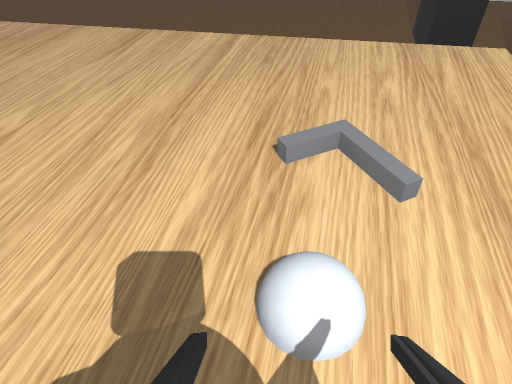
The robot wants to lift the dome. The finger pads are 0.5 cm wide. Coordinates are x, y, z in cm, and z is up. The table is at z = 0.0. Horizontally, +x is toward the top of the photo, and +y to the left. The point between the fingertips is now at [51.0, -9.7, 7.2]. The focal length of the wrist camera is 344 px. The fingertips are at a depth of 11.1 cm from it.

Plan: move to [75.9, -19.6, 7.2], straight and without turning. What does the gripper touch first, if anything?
Nothing
